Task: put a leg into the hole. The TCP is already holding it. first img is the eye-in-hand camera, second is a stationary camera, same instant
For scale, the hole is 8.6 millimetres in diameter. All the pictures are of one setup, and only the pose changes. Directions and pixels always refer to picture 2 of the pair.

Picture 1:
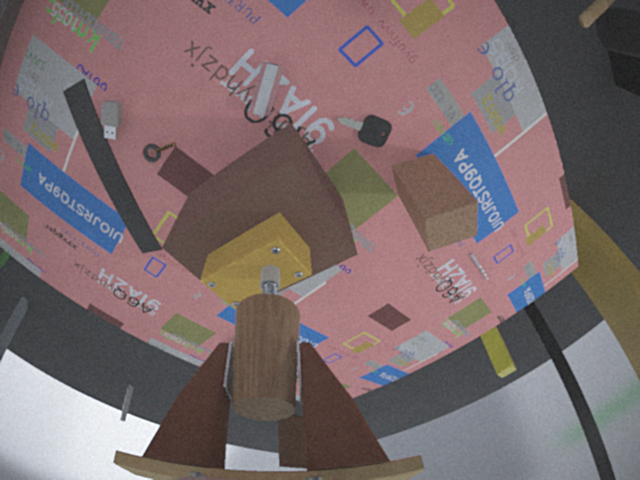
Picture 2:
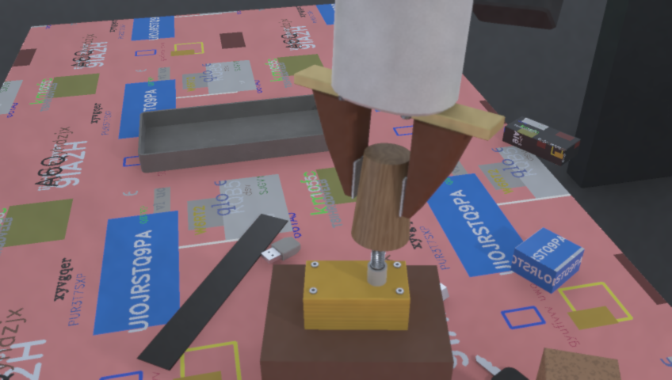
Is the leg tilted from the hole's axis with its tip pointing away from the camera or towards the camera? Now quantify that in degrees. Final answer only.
towards, 4 degrees
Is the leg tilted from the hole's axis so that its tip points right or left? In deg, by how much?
left, 3 degrees

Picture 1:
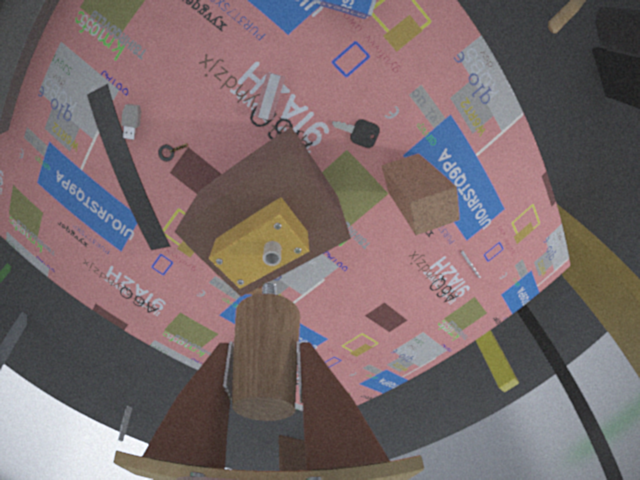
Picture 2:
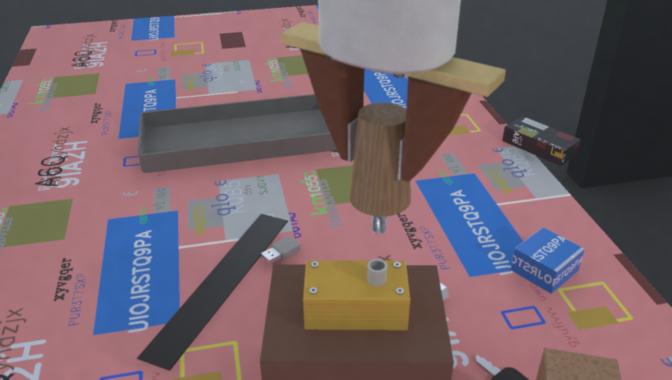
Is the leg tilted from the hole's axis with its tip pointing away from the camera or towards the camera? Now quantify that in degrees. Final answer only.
0 degrees
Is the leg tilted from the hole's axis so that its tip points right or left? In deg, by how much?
0 degrees

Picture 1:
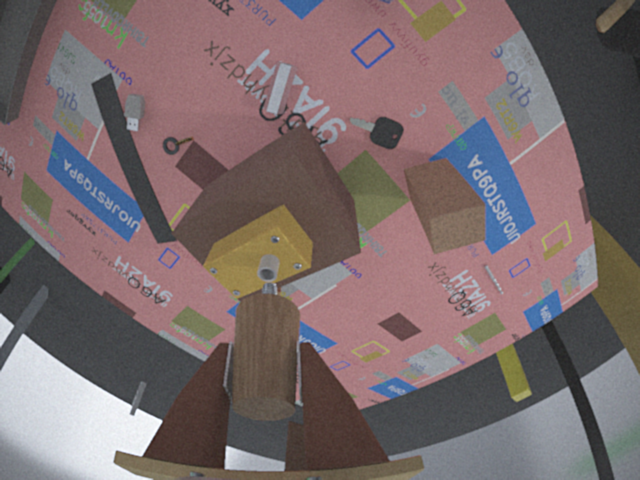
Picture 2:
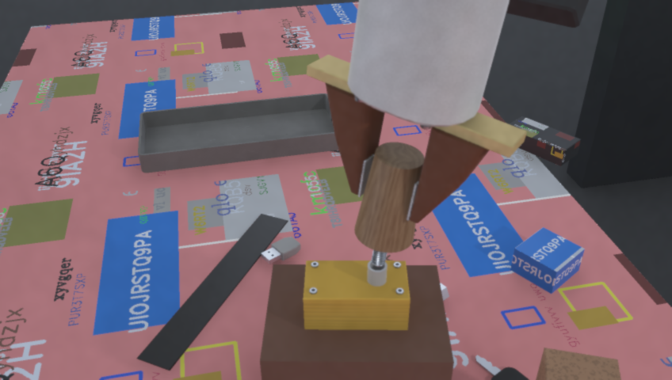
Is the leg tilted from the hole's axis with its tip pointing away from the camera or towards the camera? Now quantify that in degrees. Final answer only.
away, 1 degree
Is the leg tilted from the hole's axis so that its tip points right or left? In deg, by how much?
left, 7 degrees
